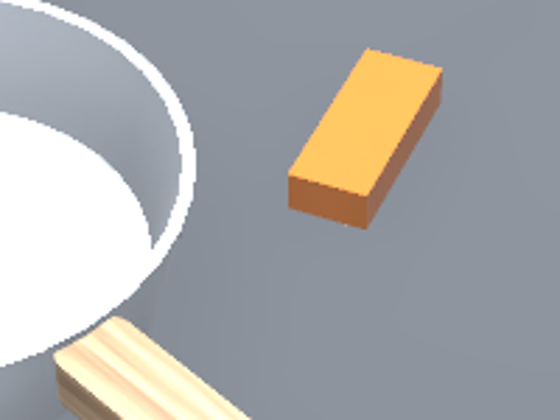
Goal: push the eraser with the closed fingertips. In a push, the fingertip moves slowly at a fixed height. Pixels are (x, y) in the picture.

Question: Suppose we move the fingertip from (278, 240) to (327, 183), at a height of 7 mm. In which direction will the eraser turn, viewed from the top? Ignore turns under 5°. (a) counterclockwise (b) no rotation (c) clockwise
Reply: b
